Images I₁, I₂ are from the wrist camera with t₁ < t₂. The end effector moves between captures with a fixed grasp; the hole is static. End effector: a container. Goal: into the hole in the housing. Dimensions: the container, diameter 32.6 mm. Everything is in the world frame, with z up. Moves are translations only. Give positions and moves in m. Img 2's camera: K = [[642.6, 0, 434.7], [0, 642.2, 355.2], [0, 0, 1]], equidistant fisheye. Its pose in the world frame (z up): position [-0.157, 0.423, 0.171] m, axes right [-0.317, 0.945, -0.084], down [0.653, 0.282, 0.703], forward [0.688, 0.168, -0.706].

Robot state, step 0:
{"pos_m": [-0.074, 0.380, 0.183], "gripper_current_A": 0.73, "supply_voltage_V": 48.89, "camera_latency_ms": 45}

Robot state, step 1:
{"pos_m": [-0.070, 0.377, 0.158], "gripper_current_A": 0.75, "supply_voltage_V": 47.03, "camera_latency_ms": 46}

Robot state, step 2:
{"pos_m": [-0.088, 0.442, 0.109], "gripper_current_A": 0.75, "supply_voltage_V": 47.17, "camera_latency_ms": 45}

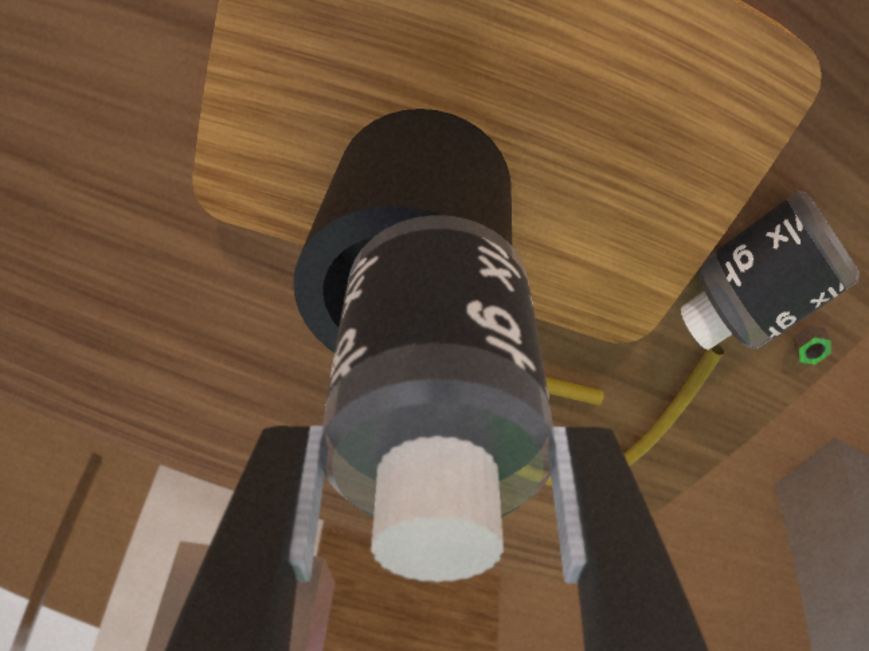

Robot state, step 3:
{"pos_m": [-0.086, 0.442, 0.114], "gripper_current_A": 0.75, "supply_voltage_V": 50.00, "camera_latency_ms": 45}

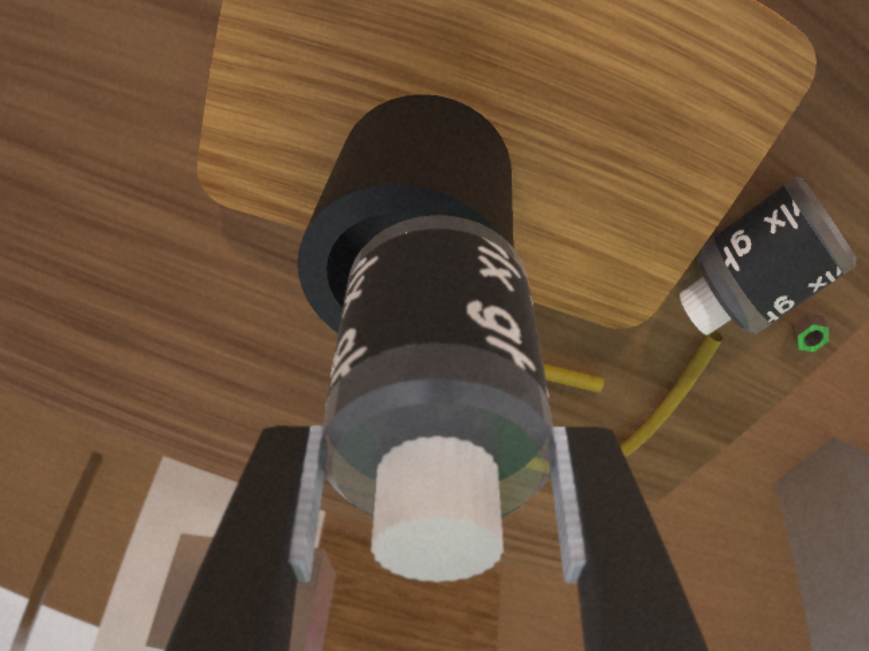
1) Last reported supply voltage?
50.00 V
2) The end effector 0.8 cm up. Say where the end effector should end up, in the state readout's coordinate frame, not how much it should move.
[-0.086, 0.442, 0.122]
